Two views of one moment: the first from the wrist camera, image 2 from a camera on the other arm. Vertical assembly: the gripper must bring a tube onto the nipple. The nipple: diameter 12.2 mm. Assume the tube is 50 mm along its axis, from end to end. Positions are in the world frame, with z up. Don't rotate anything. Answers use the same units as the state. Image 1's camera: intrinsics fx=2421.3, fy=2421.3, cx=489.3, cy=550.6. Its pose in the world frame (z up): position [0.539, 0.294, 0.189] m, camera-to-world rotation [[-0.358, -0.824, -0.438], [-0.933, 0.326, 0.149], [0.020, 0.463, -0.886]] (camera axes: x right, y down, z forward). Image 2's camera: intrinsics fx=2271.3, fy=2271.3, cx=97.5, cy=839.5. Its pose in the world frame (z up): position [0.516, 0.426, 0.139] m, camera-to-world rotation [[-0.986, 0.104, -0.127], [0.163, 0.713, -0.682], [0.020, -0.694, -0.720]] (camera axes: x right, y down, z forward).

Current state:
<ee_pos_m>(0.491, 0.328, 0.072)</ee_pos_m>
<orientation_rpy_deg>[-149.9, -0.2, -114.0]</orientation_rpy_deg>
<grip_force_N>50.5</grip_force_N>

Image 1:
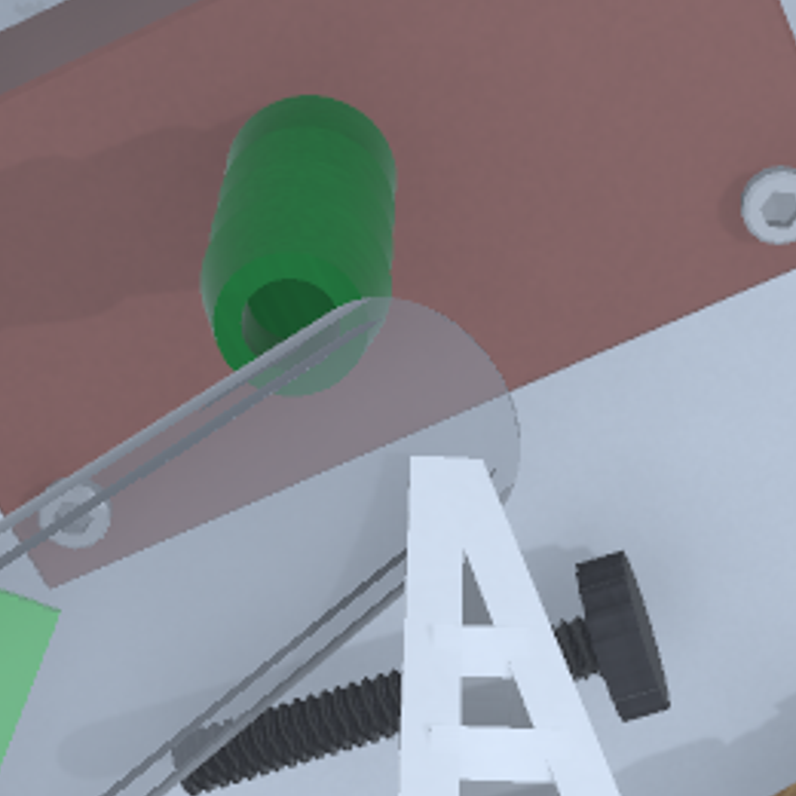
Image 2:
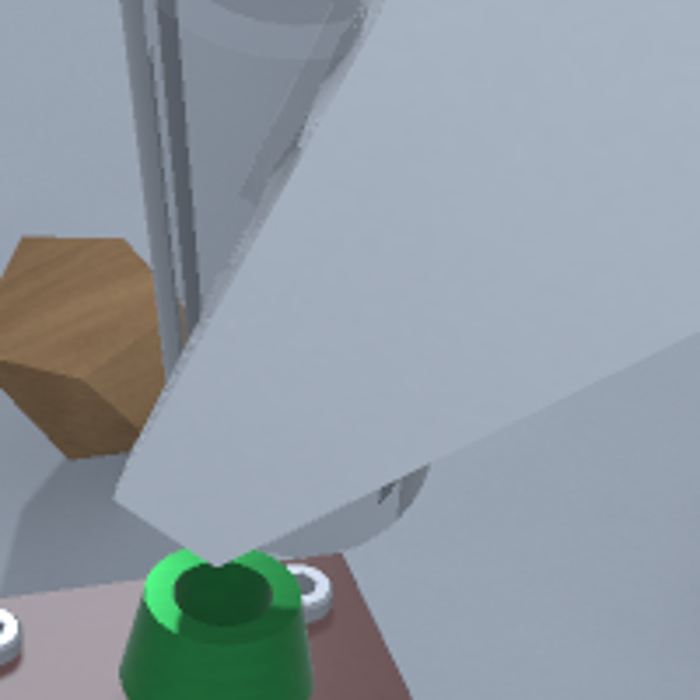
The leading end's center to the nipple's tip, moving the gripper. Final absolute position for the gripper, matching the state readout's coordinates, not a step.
(0.497, 0.333, 0.065)

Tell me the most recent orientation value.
[-149.9, -0.2, -114.0]
